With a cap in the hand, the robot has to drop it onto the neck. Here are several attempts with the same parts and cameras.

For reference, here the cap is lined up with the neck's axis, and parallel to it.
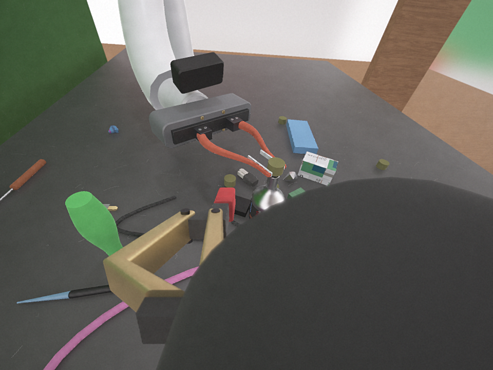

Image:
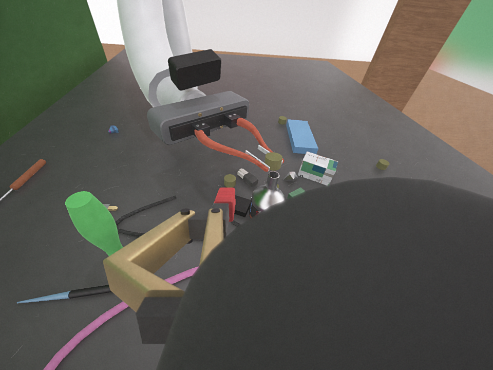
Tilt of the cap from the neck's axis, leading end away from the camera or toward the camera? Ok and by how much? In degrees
5 deg toward
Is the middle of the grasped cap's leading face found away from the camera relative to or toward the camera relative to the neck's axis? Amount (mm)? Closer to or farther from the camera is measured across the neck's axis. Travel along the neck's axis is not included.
2.4 mm away
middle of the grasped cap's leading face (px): (272, 166)
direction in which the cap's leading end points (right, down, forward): [-0.06, 0.78, 0.62]

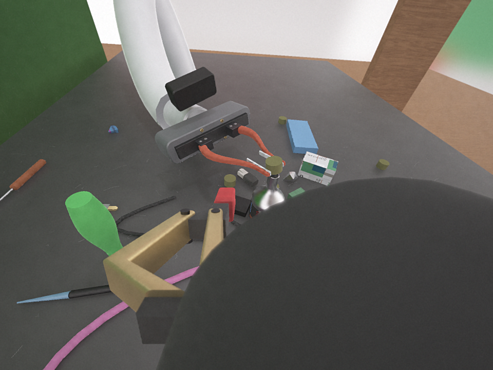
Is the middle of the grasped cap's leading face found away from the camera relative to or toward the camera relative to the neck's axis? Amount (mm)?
1.3 mm away
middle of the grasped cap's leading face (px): (274, 169)
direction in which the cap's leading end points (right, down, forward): [0.12, 0.72, 0.68]

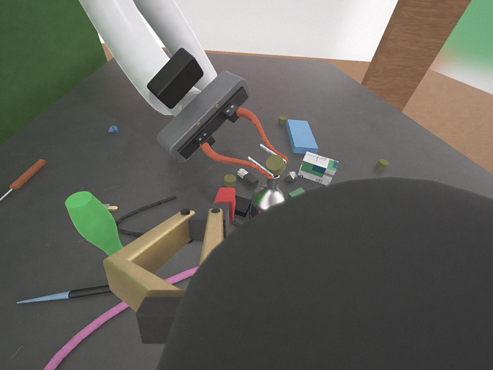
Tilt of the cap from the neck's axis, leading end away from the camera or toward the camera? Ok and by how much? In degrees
26 deg away
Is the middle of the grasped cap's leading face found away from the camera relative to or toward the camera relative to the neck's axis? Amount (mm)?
3.7 mm toward
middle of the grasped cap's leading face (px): (276, 168)
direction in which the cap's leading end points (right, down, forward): [0.33, 0.41, 0.85]

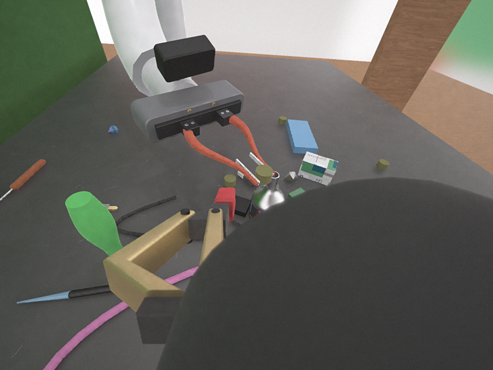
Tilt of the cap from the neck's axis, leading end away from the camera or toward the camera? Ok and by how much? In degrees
3 deg away
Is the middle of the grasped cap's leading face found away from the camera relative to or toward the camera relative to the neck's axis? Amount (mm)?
13.4 mm toward
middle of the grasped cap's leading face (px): (262, 178)
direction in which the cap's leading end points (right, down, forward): [-0.08, 0.68, 0.73]

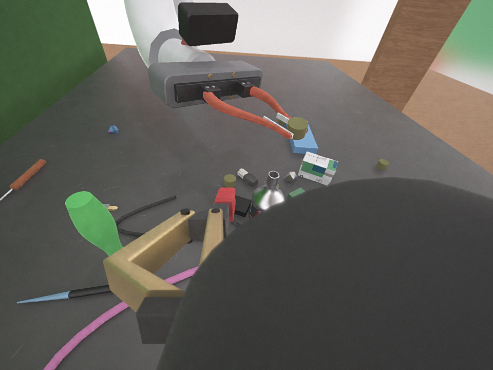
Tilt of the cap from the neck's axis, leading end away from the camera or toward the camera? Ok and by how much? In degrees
11 deg away
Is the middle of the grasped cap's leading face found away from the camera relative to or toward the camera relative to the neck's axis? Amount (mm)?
3.7 mm away
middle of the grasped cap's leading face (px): (295, 133)
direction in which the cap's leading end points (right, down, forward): [0.00, 0.59, 0.81]

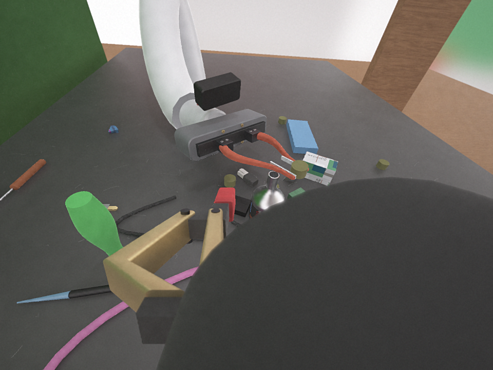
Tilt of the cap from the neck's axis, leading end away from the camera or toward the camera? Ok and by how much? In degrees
5 deg away
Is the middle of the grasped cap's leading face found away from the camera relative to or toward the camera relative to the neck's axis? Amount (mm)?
11.6 mm away
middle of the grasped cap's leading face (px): (297, 173)
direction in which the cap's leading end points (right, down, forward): [0.00, 0.68, 0.74]

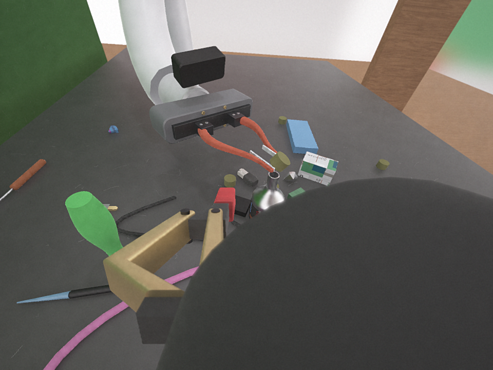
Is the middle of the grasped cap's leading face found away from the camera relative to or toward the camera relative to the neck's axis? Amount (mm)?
0.1 mm toward
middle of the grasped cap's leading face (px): (276, 165)
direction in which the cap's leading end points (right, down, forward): [-0.60, 0.55, 0.57]
